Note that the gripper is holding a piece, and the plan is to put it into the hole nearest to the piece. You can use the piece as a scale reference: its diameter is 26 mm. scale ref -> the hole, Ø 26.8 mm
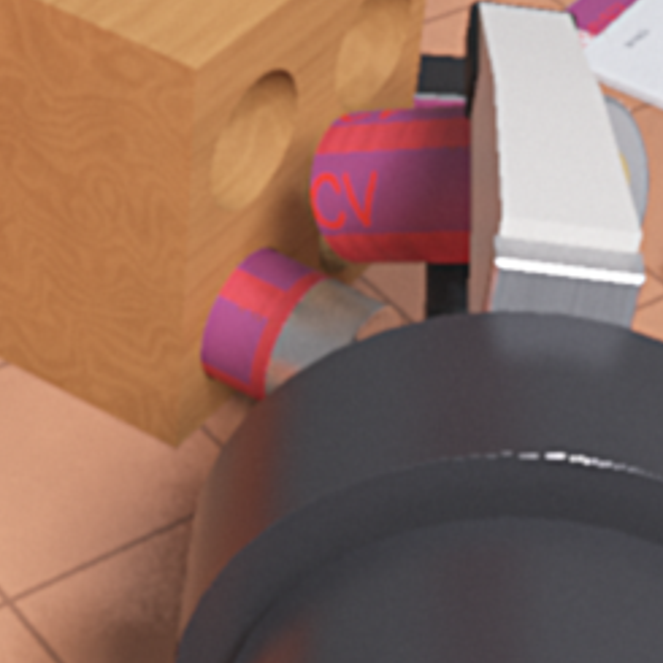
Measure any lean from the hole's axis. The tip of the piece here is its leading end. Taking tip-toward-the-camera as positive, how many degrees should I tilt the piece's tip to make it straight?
19.3 degrees

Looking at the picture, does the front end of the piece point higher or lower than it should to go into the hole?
lower

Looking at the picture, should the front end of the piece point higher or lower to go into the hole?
higher
